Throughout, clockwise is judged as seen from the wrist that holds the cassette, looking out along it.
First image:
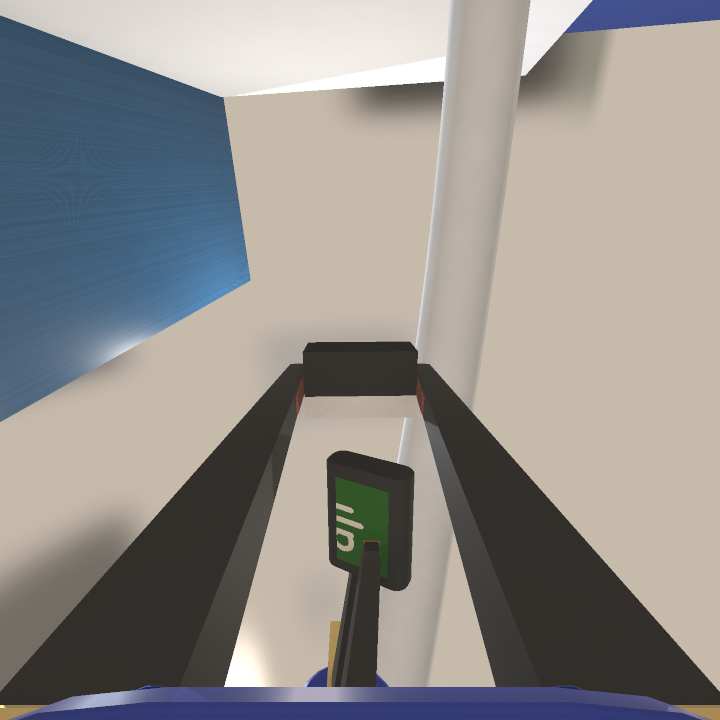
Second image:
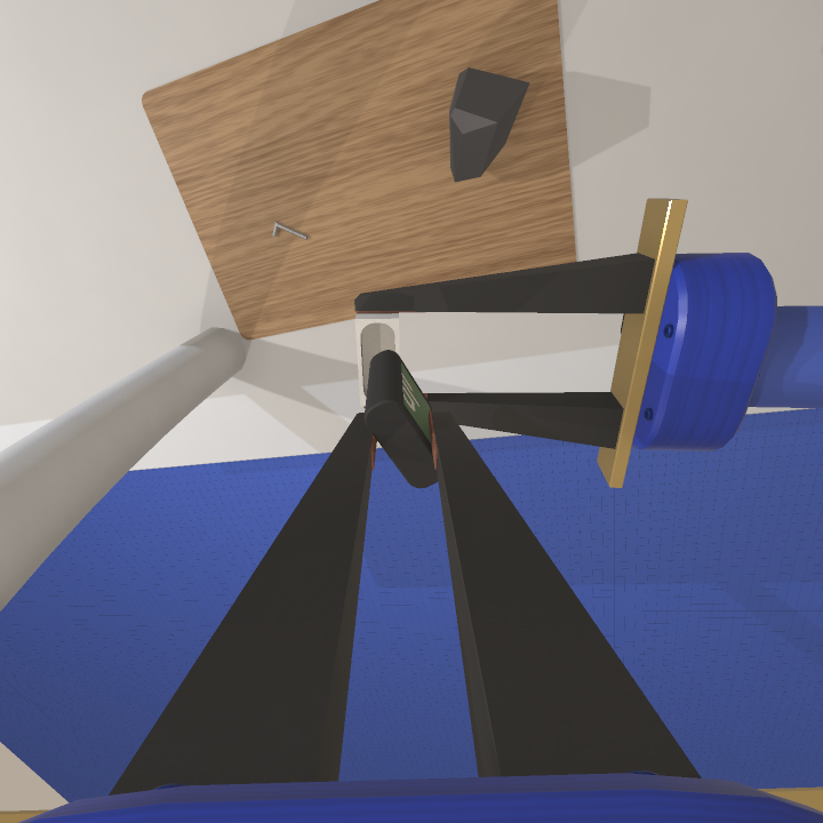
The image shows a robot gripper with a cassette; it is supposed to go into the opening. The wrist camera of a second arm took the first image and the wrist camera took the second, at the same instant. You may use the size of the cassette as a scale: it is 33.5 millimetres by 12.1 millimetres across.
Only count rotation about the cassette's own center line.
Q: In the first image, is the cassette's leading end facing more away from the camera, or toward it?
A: Toward

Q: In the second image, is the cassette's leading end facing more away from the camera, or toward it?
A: Away

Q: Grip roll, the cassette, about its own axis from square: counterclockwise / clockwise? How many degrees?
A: Counterclockwise, 30.2 degrees
